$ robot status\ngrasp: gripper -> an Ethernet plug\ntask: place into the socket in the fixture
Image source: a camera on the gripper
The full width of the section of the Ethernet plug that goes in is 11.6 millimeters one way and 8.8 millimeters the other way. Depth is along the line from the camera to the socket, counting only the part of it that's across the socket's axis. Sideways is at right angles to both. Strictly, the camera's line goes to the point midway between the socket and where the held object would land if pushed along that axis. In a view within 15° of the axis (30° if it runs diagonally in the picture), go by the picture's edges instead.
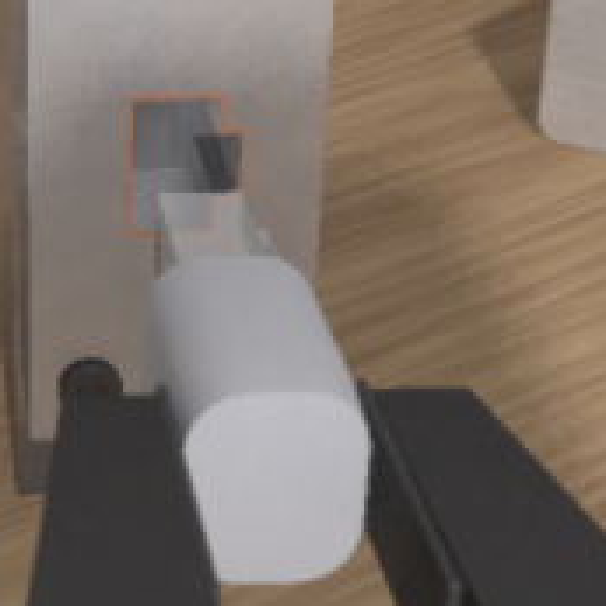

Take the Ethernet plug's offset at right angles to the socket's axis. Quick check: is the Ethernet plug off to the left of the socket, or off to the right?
It's off to the left.

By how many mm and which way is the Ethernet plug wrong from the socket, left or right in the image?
0.7 mm left

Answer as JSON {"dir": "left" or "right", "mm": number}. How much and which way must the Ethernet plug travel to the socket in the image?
{"dir": "right", "mm": 0.7}
